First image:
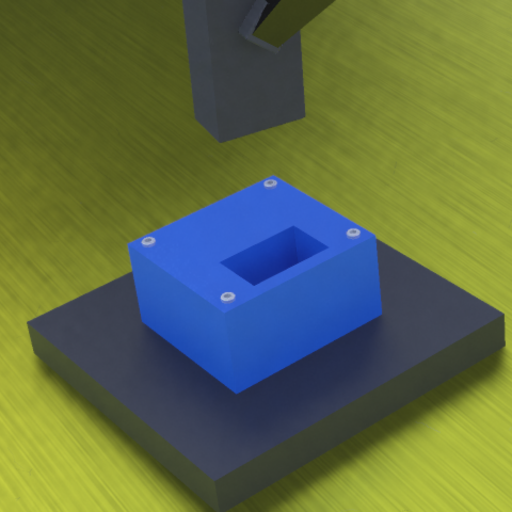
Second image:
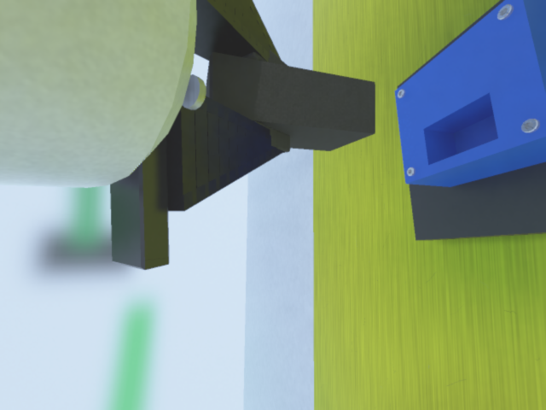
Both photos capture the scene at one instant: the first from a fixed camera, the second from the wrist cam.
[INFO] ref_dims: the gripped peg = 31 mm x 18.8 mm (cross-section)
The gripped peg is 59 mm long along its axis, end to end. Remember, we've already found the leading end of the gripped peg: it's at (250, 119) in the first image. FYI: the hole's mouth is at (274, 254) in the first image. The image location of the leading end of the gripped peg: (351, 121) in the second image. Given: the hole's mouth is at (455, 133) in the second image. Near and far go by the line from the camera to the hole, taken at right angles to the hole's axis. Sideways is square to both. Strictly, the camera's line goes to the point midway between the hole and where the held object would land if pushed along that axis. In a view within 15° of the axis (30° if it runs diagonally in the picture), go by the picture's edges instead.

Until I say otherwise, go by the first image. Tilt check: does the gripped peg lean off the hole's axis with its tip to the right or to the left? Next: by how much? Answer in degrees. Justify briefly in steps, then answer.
Tip at (250, 119)
30 mm back along its center line: (243, 36)
If it were straight, that would be at (239, 36)
The difference has a component of 3.7 px to the right
At about 3.17 px/mm, that's 3.7 / 3.17 = 1.2 mm
Its rear end leans asin(1.2 / 30) = 2° that way, so its tip points to the left
=> 2° left
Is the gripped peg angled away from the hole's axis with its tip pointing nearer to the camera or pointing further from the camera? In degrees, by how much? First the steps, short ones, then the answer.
If it were straight, the gripped peg would be seen about 62° from end-on
It's seen about 61° from end-on
Its rear end leans 62 - 61 = 1° nearer to the camera, so its tip points further from the camera
=> 1° further
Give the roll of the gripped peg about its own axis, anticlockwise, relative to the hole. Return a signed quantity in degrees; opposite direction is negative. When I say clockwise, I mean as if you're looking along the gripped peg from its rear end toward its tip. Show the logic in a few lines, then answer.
Across its tip, its midline runs from (209, 132) to (290, 107)
Matched to the hole, that would run from (213, 135) to (285, 104)
So it's rolled about 10° clockwise
=> -10
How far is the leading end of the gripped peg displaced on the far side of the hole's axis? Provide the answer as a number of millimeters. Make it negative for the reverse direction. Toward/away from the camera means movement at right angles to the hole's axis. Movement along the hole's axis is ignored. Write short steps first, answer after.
The first image: tip at (250, 119), hole at (274, 254)
The second image: tip at (351, 121), hole at (455, 133)
Let g be the gap along the axis, d the offset away from the first image's camera, and s the offset to the right in the first image
s ≈ -2.3 mm
In the first image it looks 44.7 mm out along the axis: 0.84 g + 0.55 d = 44.7
In the second image it looks 1.7 mm across the axis (down is positive): -1.0 d - 0.01 s = 1.7
Solving: g = 54.3 mm, d = -1.7 mm
=> -1.7
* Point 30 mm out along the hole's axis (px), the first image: (265, 180)
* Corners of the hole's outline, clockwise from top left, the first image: (219, 262), (293, 225), (329, 247), (253, 286)
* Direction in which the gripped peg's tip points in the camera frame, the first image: [0.04, 0.83, 0.56]
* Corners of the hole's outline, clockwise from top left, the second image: (423, 129), (489, 92), (498, 138), (428, 165)
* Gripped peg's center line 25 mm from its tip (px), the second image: (296, 114)
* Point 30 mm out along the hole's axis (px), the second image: (403, 125)
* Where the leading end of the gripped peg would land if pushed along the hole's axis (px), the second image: (449, 136)
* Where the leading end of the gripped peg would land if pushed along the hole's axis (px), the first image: (268, 258)
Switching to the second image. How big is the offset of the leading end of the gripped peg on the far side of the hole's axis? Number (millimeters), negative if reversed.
2.3
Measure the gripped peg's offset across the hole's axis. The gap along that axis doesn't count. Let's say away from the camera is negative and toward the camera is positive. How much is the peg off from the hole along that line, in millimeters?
-2.3 mm
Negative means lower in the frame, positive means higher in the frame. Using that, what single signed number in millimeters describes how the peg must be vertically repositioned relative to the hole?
+1.7 mm
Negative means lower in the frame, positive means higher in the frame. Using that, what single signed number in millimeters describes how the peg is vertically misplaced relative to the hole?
-1.7 mm
